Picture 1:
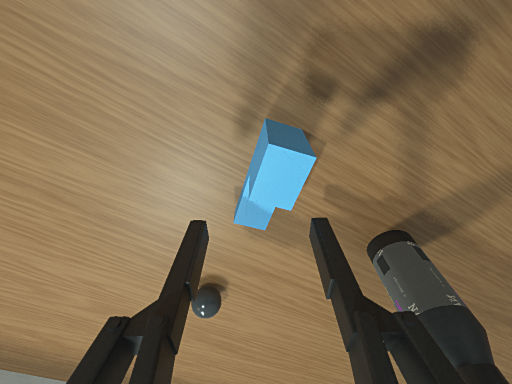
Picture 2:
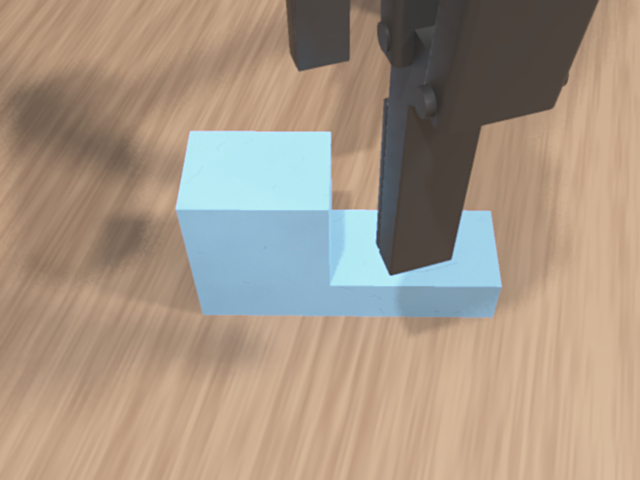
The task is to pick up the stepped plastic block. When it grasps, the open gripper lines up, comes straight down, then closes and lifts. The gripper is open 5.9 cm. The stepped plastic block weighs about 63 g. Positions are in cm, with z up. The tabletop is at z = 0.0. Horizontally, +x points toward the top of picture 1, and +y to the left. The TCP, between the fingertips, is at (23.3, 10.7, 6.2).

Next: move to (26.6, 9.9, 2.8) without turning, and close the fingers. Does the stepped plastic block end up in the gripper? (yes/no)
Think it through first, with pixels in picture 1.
Open fingertips: (224, 152) and (318, 150)
Their height above the table: 2.8 cm
Way in: clear.
The fingers overlap it by 2.0 cm from their tips.
Width at the pads: 3.1 cm
Once gripped, the pads press on it about 5° from head-on.
Weight: about 63 g
Center of mass: (270, 174), 2.3 cm horizontally from the middle of where it's gripped
The pads can hold that.
Answer: yes

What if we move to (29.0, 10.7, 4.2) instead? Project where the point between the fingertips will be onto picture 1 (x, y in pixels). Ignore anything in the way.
(258, 120)

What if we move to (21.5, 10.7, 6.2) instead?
(258, 250)

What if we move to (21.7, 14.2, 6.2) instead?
(201, 248)

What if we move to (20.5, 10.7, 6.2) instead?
(258, 261)
